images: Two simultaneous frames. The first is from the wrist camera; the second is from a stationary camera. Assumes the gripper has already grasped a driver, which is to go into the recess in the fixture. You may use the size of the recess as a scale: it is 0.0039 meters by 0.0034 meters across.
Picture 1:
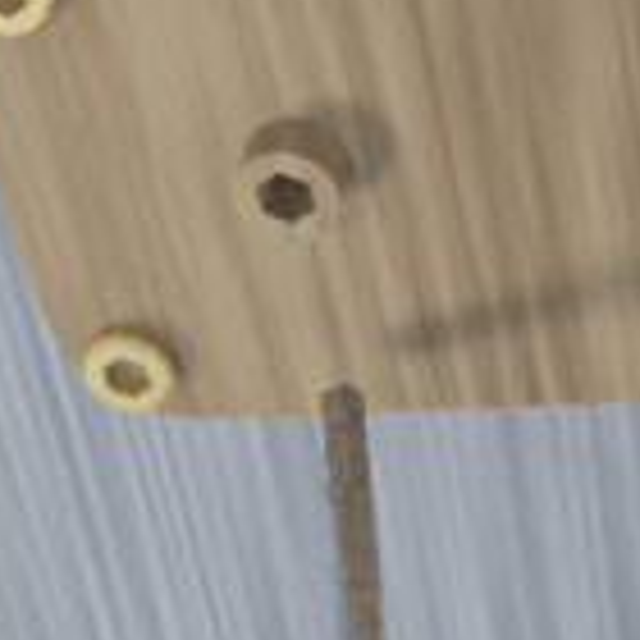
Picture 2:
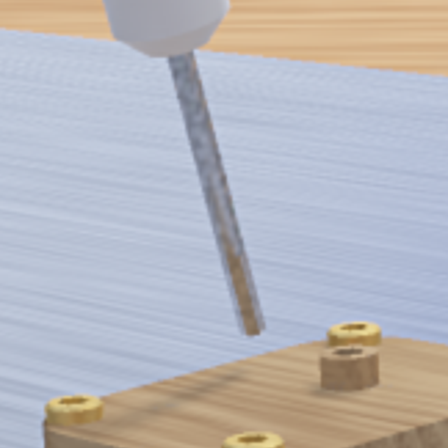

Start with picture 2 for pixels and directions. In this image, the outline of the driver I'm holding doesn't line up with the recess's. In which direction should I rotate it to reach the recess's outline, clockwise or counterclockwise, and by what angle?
Counterclockwise, 12°.
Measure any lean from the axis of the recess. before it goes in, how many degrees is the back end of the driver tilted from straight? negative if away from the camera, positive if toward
+8°
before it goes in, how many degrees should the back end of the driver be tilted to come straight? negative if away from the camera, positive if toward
-8°
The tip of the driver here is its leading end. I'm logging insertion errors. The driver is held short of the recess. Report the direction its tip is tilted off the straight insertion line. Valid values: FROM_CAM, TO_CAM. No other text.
FROM_CAM
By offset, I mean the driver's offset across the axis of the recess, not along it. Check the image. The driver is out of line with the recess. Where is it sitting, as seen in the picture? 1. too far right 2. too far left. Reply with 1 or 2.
2
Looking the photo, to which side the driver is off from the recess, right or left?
Left
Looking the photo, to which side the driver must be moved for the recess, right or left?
Right
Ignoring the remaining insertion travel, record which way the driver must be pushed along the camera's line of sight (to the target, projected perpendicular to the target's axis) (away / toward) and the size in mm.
Toward, 11.5 mm
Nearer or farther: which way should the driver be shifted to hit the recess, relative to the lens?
Nearer
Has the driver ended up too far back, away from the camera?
Yes
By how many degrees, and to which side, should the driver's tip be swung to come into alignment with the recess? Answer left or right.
10 degrees, left
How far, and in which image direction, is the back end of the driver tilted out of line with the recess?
10° to the left
